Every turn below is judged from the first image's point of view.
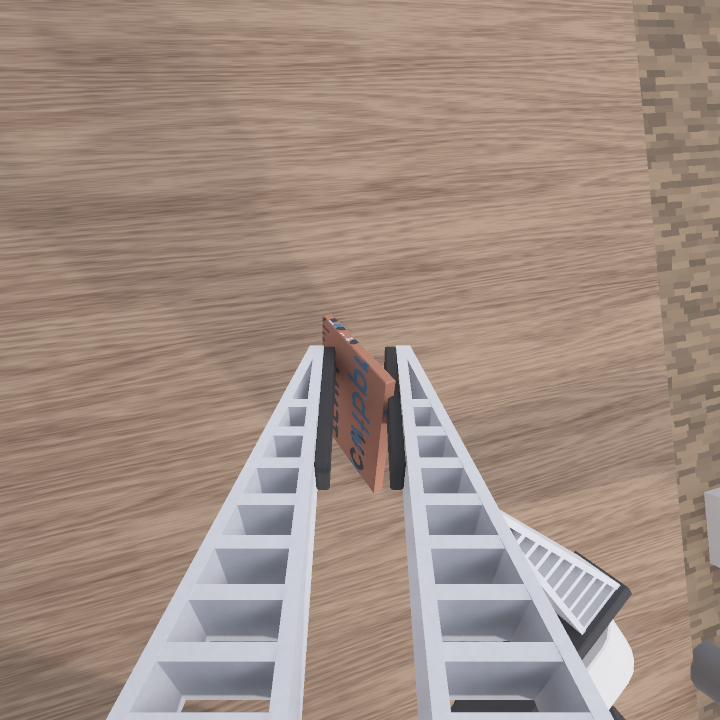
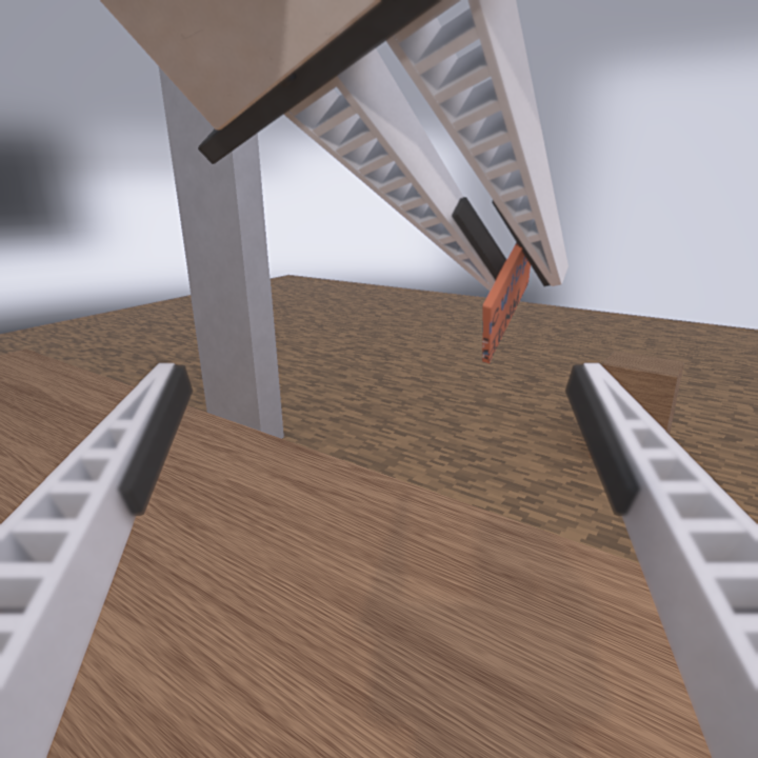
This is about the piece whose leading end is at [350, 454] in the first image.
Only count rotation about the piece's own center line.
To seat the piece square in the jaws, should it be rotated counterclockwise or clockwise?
clockwise
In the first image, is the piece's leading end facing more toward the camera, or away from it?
away
